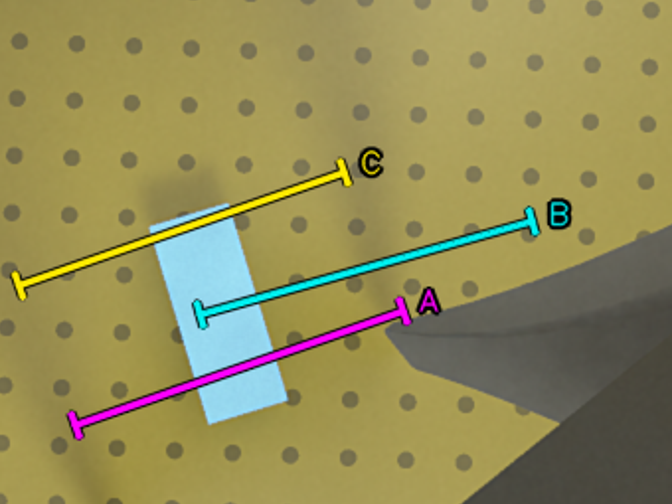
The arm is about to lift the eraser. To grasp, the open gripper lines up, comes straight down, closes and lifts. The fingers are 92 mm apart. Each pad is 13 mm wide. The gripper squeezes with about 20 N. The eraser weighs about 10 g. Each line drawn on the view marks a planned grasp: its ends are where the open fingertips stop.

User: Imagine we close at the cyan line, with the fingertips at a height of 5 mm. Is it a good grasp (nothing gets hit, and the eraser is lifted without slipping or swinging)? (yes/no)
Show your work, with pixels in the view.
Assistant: Open fingertips: (200, 314) and (532, 221)
Way in: a finger hits the eraser at (199, 336).
Answer: no
